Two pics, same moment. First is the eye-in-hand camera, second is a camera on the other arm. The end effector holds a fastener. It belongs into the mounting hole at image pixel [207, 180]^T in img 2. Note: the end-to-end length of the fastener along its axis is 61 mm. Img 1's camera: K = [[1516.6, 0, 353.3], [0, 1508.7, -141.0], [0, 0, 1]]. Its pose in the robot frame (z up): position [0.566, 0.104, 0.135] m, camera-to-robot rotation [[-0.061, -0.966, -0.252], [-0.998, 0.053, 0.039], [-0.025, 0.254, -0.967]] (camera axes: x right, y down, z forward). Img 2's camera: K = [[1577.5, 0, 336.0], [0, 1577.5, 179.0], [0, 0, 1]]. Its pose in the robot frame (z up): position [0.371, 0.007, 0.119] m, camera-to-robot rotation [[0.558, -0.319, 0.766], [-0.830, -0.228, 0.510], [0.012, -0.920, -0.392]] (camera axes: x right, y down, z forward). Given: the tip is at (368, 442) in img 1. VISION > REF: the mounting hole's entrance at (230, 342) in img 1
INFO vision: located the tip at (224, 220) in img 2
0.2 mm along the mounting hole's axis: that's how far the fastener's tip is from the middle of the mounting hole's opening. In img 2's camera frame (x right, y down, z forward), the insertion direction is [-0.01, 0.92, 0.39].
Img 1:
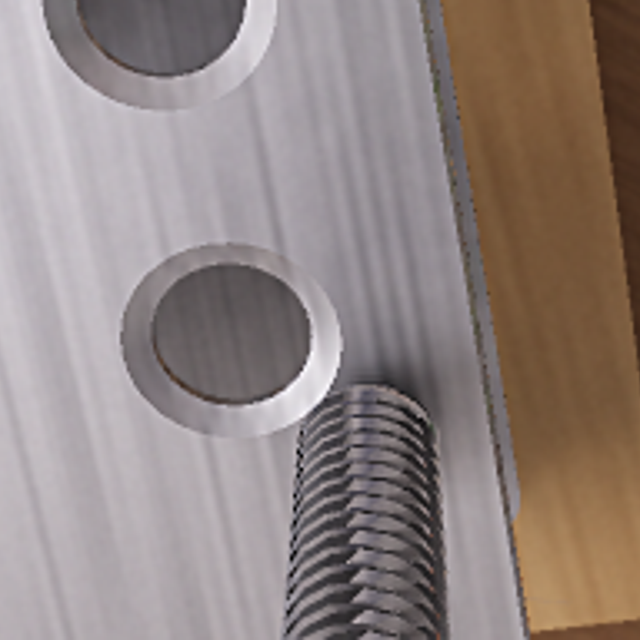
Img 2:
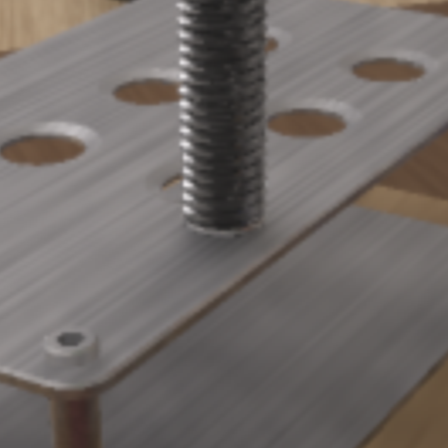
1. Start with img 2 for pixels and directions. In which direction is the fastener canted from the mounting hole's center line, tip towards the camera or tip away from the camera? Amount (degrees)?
Towards, 0.1 degrees

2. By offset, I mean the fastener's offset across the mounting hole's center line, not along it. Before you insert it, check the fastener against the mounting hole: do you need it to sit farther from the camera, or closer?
Farther

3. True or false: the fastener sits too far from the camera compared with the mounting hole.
False

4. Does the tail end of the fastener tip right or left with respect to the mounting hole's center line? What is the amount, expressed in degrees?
Right, 0.5 degrees

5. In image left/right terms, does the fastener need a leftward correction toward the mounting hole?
Yes
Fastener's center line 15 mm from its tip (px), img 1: (365, 598)
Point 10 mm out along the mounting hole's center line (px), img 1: (213, 433)
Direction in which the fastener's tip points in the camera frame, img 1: [0.02, -0.25, 0.97]
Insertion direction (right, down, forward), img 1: [0.02, -0.25, 0.97]
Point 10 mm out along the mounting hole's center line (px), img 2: (205, 103)
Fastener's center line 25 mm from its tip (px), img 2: (222, 9)
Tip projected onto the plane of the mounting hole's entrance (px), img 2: (224, 221)
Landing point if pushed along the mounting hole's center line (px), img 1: (368, 441)

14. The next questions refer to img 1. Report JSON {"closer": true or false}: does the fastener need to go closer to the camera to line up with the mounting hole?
{"closer": true}
